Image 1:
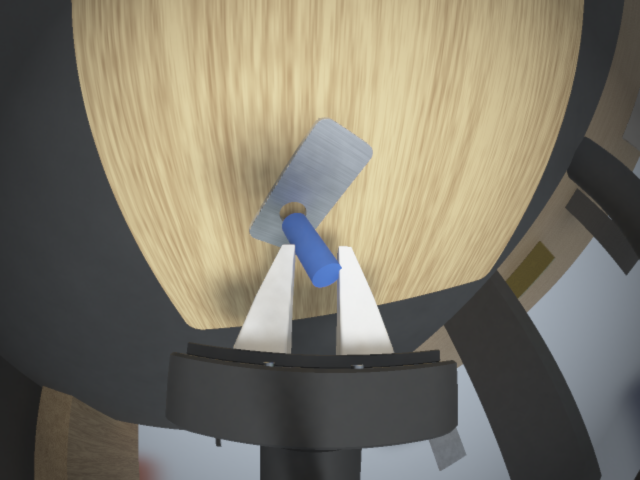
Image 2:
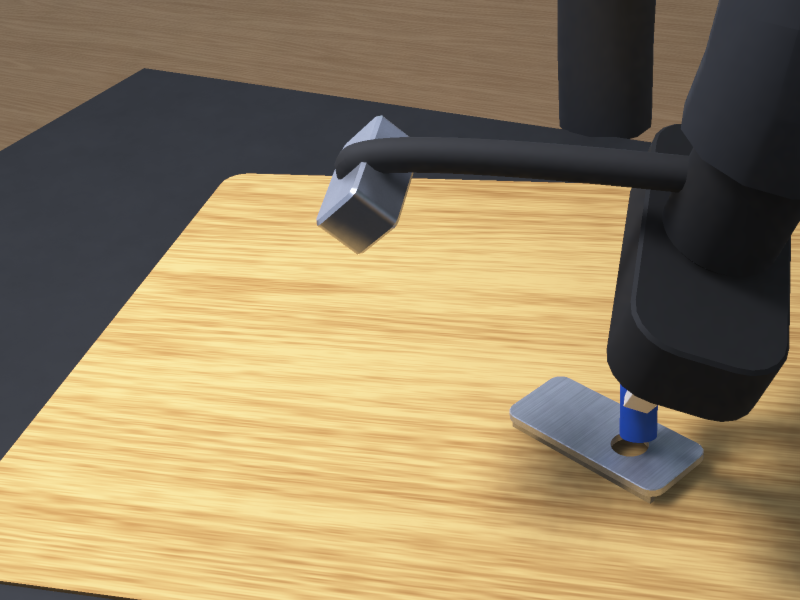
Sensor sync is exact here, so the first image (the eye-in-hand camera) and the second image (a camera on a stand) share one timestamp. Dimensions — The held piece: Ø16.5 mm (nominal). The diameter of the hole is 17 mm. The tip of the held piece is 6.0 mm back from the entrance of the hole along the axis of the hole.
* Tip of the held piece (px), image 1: (294, 224)
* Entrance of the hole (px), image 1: (293, 213)
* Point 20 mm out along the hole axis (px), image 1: (297, 234)
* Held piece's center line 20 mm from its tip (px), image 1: (307, 244)
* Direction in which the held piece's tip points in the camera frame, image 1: [-0.42, -0.61, 0.67]
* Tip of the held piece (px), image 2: (638, 434)
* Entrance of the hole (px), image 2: (629, 444)
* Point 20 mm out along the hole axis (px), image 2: (629, 409)
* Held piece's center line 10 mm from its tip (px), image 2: (638, 414)
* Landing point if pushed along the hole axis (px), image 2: (638, 444)
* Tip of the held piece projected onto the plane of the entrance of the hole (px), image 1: (293, 218)
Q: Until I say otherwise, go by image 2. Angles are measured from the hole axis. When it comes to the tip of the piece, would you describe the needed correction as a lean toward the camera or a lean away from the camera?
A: Away
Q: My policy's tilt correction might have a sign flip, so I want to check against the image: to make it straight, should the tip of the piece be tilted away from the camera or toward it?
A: The tip should be tilted away from the camera.
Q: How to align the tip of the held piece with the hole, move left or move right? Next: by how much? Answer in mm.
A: 3.8 mm left
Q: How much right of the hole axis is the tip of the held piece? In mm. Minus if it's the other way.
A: 3.8
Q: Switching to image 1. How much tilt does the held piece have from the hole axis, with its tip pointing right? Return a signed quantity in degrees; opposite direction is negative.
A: -13
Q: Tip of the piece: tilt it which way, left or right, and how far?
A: 13° to the right
